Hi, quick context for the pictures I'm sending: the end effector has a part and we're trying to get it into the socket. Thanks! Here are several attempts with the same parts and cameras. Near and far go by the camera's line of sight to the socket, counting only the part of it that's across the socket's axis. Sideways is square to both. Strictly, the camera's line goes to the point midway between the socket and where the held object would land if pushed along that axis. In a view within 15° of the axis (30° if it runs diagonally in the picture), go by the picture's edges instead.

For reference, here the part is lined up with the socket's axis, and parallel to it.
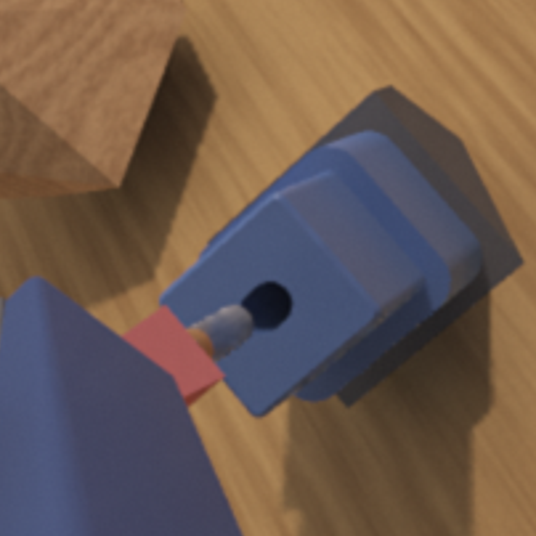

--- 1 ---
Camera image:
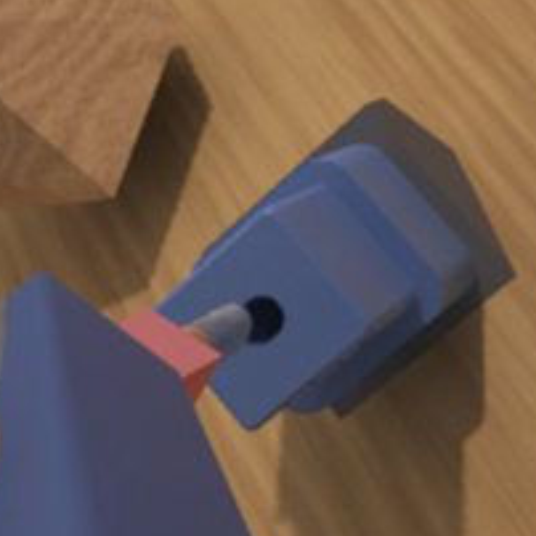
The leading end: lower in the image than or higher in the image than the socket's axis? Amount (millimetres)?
0.6 mm higher
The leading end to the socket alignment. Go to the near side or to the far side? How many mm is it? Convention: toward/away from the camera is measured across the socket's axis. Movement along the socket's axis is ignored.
1.1 mm to the far side
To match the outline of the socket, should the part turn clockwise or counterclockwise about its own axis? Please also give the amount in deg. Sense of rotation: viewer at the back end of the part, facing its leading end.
18 deg clockwise
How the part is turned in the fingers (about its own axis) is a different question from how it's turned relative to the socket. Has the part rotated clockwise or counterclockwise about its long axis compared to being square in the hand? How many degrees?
18 deg counterclockwise
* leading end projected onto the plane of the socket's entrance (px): (265, 308)

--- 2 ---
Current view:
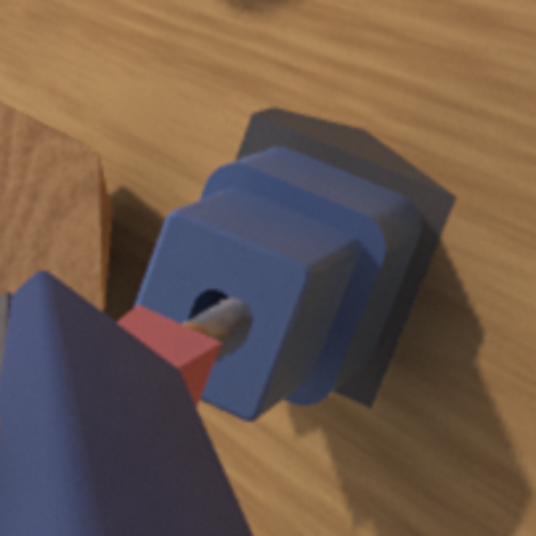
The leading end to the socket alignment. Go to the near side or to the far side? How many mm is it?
4.8 mm to the far side
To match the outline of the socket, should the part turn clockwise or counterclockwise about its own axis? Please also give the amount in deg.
0 deg
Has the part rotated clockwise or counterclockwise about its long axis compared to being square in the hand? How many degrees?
27 deg counterclockwise
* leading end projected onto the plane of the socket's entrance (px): (271, 301)

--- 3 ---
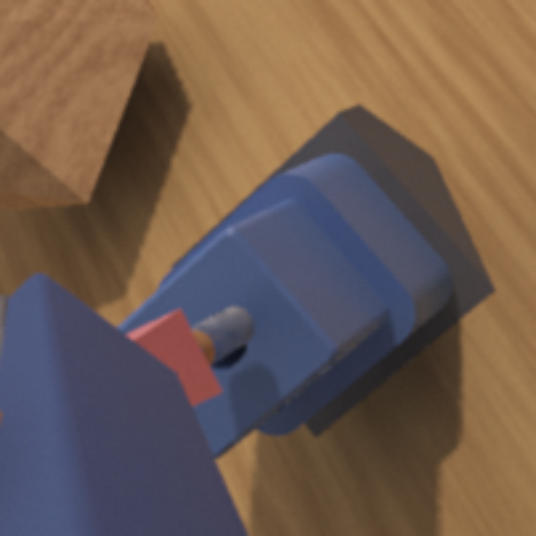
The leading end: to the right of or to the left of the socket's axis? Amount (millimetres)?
1.4 mm right
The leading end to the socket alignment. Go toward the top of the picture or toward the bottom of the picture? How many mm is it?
1.9 mm down
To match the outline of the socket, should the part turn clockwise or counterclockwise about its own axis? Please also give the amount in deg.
15 deg counterclockwise
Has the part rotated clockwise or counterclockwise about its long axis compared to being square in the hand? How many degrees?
15 deg clockwise
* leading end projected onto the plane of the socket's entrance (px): (238, 323)

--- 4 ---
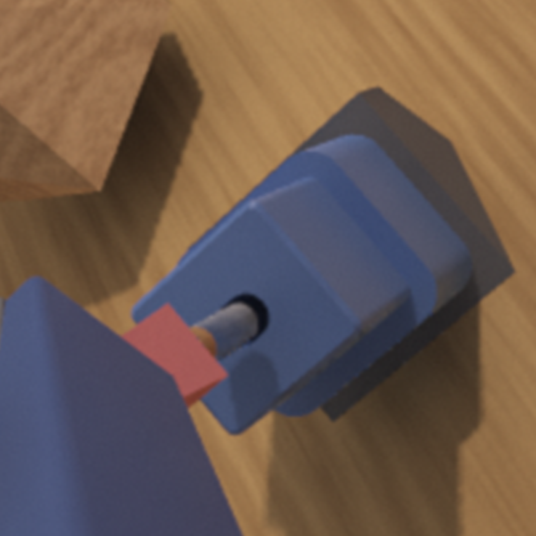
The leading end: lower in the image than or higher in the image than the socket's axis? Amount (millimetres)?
0.1 mm lower
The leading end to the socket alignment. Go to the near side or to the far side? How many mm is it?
0.1 mm to the near side
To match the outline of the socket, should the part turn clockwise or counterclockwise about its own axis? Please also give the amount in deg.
0 deg
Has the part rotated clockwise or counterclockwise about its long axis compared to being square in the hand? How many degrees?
0 deg
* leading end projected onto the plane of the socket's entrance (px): (241, 323)

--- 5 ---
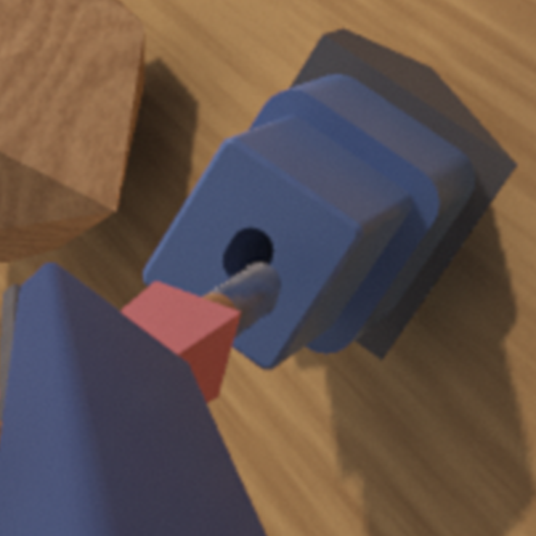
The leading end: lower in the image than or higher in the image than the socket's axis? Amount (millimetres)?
2.5 mm lower
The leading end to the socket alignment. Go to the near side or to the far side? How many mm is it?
1.2 mm to the far side
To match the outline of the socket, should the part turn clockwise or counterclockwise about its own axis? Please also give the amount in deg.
17 deg clockwise
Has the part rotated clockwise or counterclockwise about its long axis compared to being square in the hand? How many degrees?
31 deg counterclockwise
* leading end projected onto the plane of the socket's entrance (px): (279, 277)

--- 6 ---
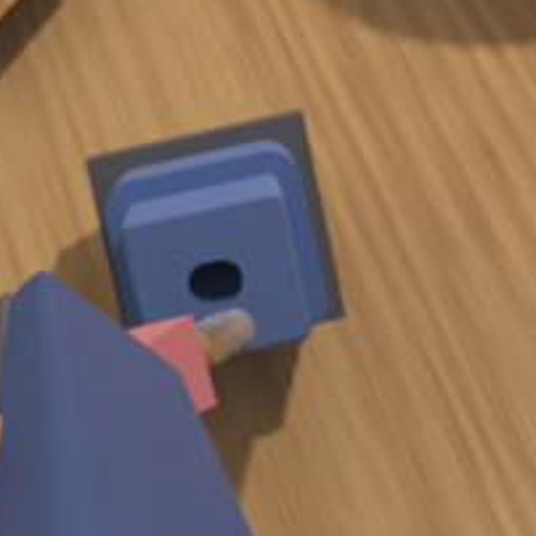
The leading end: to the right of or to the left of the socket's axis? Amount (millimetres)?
1.0 mm right
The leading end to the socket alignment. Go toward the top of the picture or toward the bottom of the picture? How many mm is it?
1.0 mm up
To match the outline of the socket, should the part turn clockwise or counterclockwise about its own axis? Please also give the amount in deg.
4 deg clockwise
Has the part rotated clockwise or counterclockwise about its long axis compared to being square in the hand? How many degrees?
26 deg clockwise
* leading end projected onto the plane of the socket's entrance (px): (228, 294)

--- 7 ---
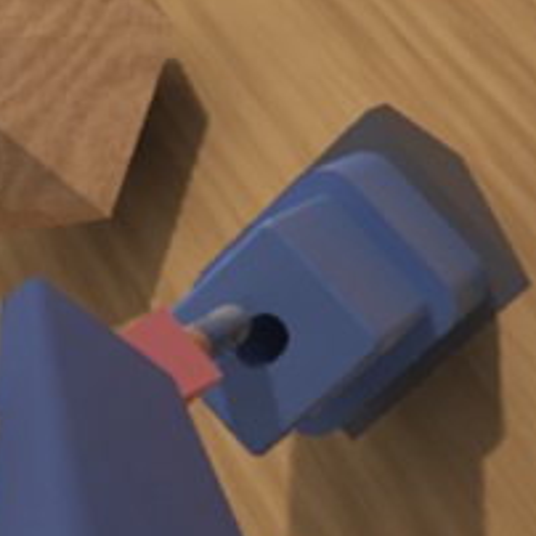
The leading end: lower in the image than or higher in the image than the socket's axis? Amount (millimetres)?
2.1 mm higher
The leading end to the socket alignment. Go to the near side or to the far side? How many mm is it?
1.3 mm to the near side
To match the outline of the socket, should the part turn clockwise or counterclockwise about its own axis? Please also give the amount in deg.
2 deg counterclockwise
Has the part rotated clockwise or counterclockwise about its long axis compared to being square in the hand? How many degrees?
0 deg
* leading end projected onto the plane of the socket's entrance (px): (231, 325)
